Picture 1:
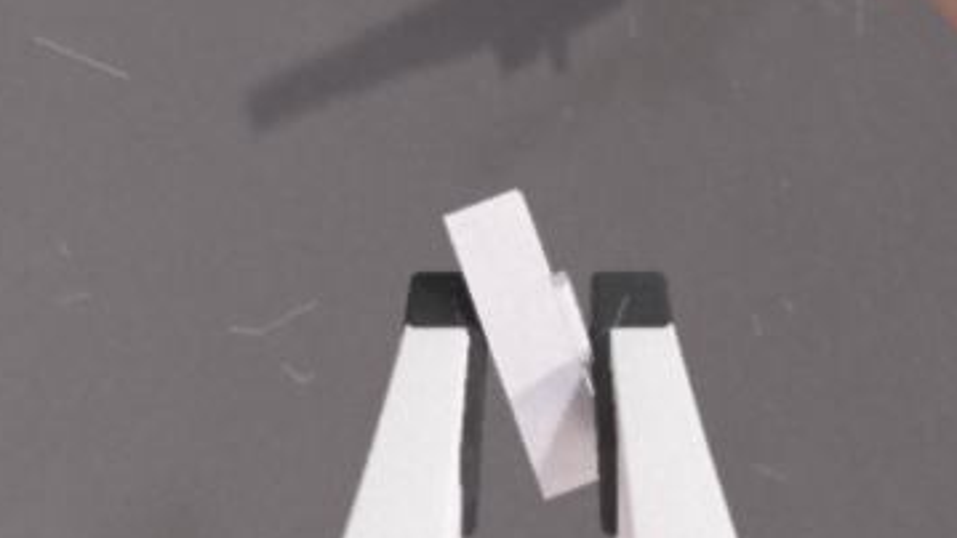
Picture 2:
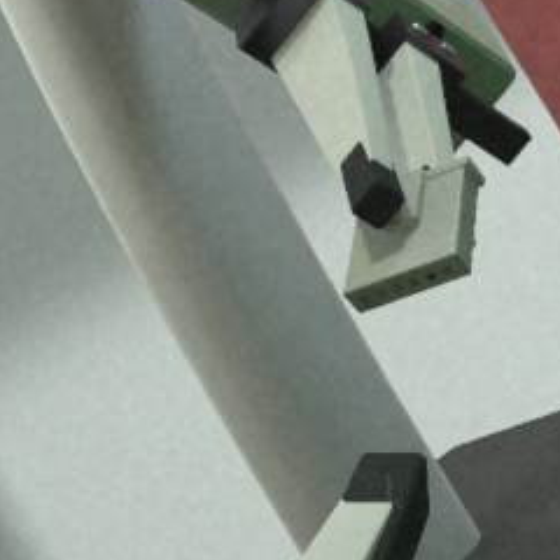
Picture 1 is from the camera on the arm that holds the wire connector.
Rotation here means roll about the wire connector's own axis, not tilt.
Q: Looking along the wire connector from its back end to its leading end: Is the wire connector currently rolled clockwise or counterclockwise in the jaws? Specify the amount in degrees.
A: Counterclockwise, 20°
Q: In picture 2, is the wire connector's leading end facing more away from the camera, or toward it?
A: Toward
